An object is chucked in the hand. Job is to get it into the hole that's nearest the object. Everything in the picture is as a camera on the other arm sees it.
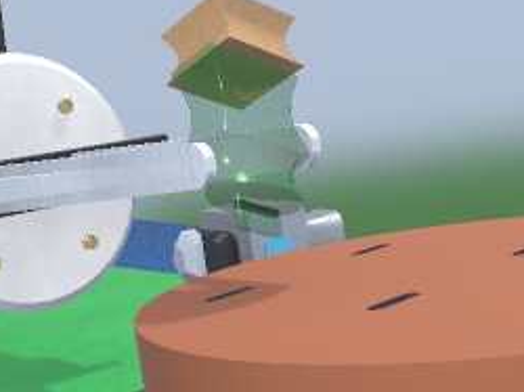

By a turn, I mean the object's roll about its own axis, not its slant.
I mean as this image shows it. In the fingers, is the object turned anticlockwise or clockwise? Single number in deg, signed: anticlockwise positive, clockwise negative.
-13
